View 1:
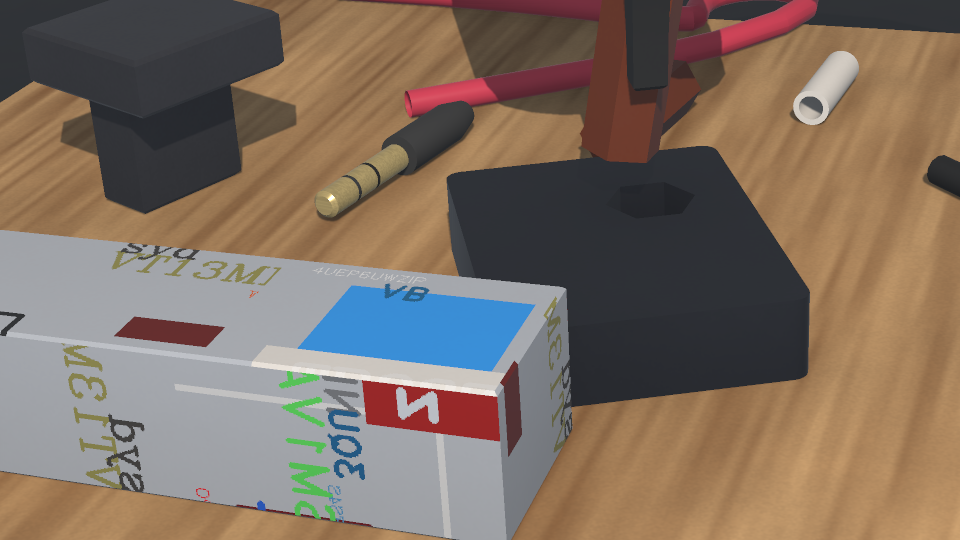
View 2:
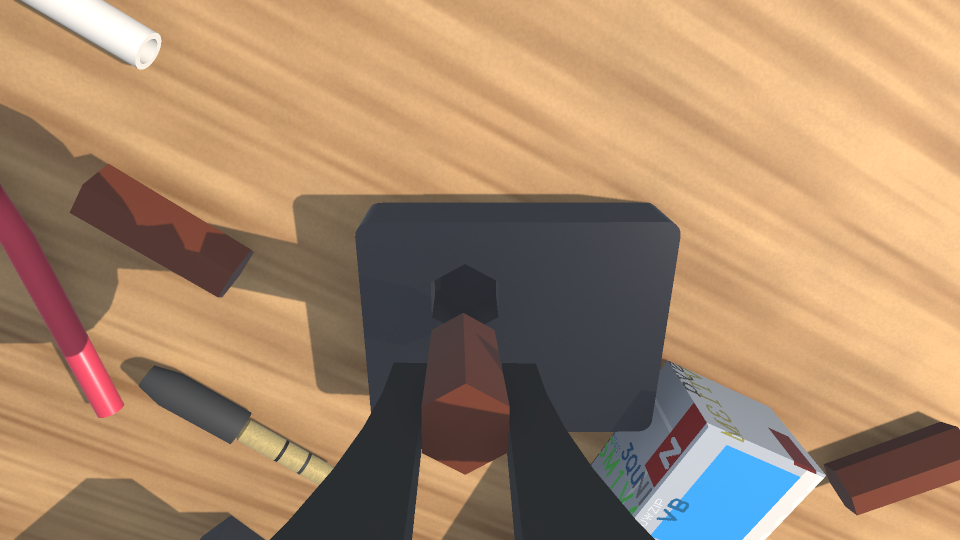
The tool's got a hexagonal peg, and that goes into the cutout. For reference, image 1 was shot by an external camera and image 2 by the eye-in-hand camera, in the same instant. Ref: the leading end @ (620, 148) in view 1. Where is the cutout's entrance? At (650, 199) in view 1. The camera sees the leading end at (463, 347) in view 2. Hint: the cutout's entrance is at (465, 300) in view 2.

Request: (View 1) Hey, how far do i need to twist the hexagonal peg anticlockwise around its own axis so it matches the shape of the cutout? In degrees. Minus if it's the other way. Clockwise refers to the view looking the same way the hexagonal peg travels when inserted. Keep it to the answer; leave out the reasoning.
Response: 1
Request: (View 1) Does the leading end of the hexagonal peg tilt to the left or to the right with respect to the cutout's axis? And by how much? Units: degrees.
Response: left, 10°
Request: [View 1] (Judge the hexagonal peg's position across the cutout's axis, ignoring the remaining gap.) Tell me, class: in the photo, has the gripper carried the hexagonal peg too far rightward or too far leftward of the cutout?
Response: It has carried it too far leftward.
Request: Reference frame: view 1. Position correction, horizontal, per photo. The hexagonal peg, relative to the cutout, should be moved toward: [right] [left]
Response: Right
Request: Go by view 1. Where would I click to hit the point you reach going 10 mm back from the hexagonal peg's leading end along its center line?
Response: (627, 100)
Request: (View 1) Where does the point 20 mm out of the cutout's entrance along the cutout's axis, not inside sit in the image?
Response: (648, 105)
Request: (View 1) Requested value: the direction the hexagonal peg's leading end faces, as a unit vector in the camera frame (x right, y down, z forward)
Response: [-0.11, 0.89, 0.44]
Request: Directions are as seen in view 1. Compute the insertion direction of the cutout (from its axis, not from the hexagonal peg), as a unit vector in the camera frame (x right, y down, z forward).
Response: [0.06, 0.89, 0.44]
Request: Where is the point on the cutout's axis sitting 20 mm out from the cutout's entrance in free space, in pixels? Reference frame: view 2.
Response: (464, 343)
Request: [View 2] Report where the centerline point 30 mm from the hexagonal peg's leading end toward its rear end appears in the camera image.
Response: (465, 413)
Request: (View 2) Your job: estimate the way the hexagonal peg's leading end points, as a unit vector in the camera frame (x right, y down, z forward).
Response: [-0.04, -0.23, 0.97]
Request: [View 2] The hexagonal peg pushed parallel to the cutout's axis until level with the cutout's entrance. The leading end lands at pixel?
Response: (463, 321)
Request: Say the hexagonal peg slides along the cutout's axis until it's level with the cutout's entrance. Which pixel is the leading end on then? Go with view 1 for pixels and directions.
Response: (621, 202)
